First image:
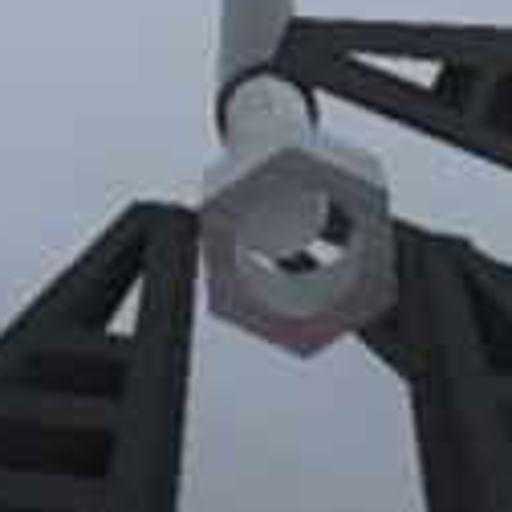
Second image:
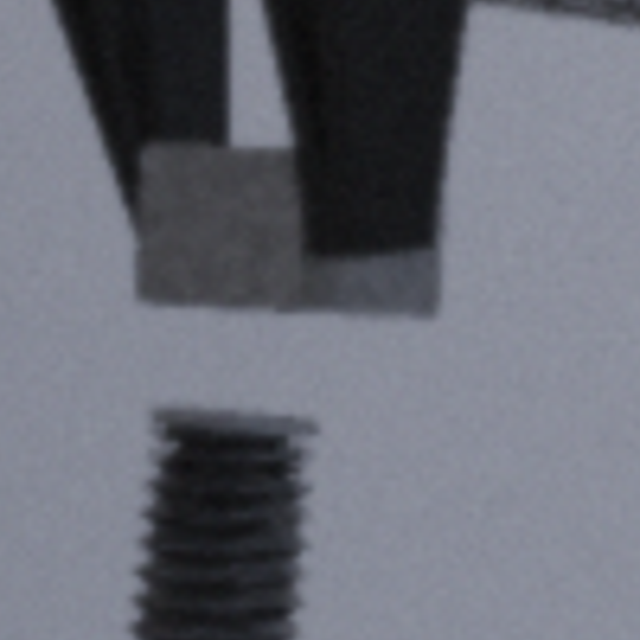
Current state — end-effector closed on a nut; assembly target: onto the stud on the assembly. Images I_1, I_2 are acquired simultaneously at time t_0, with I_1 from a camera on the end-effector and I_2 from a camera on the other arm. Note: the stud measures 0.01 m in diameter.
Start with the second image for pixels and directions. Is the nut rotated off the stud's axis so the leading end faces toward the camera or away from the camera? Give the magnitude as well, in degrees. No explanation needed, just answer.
away, 1°

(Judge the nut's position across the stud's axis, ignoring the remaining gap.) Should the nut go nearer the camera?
No

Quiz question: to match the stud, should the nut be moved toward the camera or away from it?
Away from it
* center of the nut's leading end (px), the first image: x=295, y=215
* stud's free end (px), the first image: x=275, y=209
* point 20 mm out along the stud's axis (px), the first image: x=282, y=289
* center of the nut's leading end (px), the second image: x=280, y=311
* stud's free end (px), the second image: x=235, y=414
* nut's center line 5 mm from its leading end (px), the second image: x=285, y=221
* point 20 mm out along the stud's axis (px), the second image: x=269, y=56
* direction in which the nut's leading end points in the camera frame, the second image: [-0.05, 1.00, 0.01]
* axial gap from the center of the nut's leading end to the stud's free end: 5.9 mm
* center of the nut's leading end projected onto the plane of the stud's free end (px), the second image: x=270, y=418
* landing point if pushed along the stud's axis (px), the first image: x=292, y=194
